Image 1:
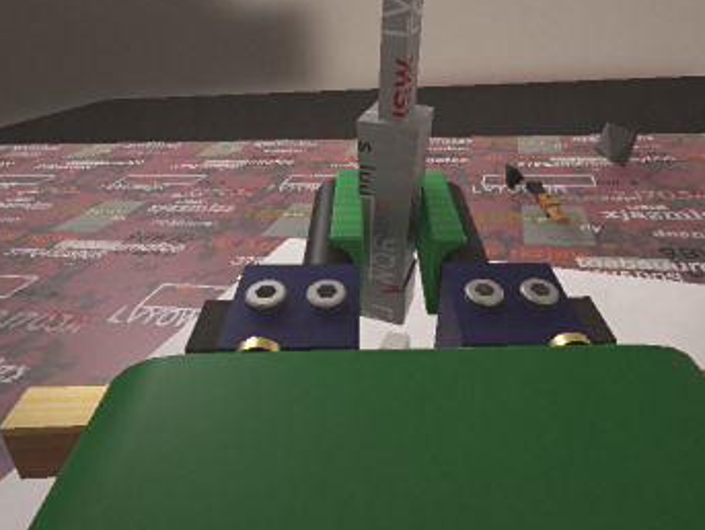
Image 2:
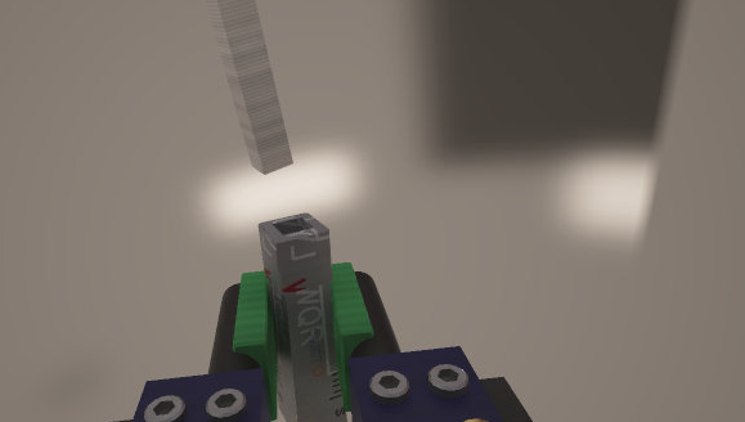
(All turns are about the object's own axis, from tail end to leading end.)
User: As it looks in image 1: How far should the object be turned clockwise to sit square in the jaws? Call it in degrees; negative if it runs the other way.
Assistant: -19

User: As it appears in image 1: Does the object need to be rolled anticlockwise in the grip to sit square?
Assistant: yes
